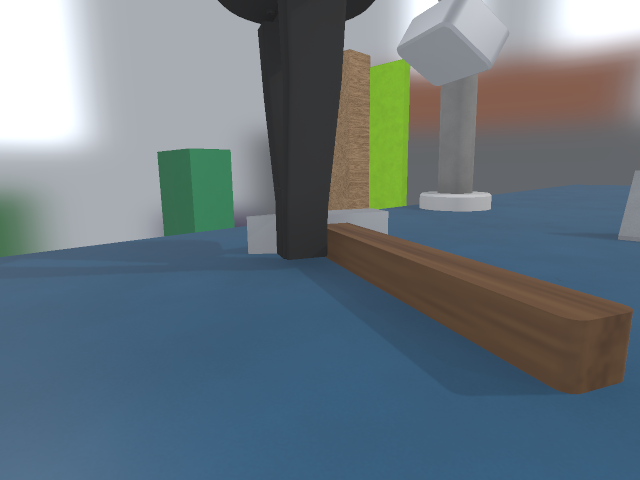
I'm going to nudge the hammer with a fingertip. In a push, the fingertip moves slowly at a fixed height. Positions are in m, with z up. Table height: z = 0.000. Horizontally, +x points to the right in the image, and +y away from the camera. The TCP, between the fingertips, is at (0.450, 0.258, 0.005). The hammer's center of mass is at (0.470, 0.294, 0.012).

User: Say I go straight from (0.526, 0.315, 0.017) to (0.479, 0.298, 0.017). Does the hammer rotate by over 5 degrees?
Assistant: No
